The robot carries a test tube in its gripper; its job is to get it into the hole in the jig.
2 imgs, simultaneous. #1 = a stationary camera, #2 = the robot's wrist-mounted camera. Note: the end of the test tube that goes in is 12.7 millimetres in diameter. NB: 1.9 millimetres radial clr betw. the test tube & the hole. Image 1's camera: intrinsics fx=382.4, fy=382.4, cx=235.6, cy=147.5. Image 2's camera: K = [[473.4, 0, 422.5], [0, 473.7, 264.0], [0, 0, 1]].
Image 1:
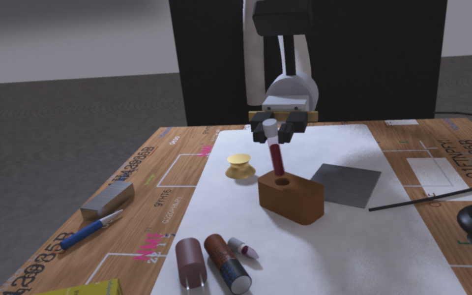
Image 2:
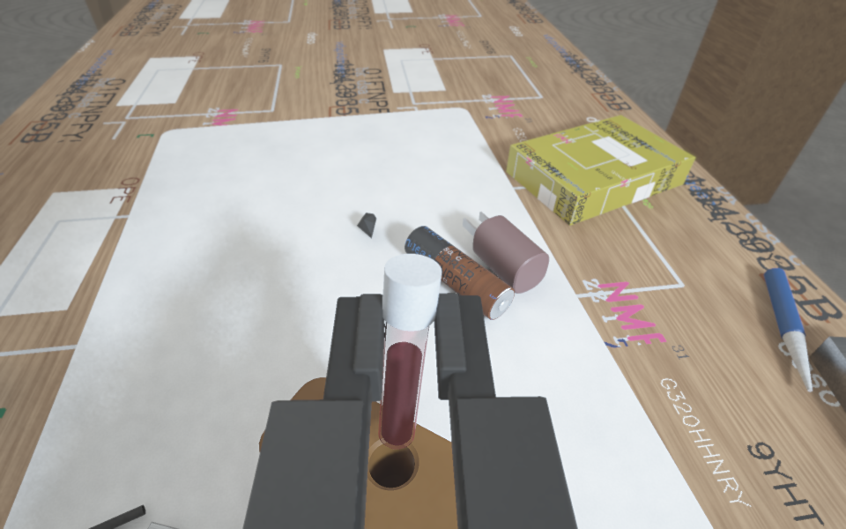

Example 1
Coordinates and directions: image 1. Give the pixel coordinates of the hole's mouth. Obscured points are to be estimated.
(282, 181)
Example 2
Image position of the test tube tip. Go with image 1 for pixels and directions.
(279, 174)
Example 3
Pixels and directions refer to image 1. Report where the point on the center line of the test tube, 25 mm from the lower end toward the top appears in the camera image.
(276, 156)
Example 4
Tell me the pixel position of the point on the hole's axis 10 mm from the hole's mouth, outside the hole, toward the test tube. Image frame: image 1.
(282, 174)
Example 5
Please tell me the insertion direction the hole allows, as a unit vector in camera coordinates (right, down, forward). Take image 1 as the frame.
[0.09, 0.92, 0.38]
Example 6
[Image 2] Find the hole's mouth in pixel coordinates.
(391, 462)
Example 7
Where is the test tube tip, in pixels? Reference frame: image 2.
(396, 434)
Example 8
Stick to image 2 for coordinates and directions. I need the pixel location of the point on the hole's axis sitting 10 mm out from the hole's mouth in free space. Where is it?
(390, 449)
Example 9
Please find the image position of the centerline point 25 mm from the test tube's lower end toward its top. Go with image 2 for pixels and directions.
(401, 384)
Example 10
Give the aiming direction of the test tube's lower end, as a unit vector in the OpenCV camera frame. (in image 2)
[-0.09, 0.83, 0.55]
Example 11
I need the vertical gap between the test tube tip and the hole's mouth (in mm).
12.0
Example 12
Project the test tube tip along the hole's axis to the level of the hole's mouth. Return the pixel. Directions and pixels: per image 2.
(397, 450)
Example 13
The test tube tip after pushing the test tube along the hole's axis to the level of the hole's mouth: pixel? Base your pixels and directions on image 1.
(280, 183)
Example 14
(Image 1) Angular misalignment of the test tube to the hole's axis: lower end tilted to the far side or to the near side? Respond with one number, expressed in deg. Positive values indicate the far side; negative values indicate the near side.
+9
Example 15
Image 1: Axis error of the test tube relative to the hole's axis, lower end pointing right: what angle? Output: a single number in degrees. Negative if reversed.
+7
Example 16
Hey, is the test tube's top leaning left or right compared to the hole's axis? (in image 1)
left
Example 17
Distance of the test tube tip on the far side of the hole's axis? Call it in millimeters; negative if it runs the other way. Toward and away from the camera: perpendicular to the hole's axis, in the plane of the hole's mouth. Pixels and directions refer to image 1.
-3.8
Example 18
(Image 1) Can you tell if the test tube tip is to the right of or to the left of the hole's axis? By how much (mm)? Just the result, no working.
2.7 mm left
